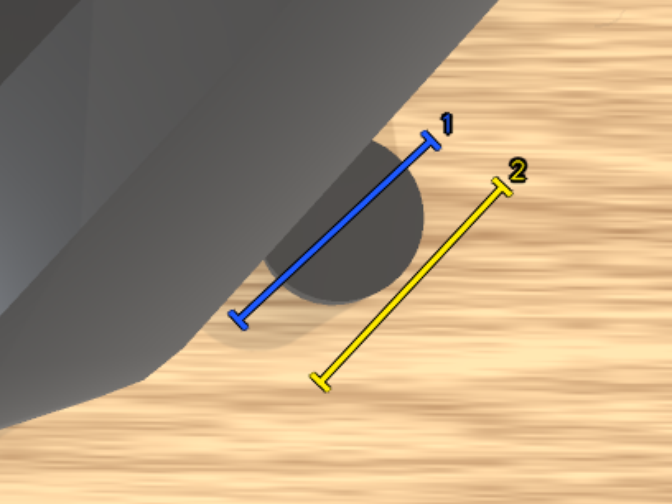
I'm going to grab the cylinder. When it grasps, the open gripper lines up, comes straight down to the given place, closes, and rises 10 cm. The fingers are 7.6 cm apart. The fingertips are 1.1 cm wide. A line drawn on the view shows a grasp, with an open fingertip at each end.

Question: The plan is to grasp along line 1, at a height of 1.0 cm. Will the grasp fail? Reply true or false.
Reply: false
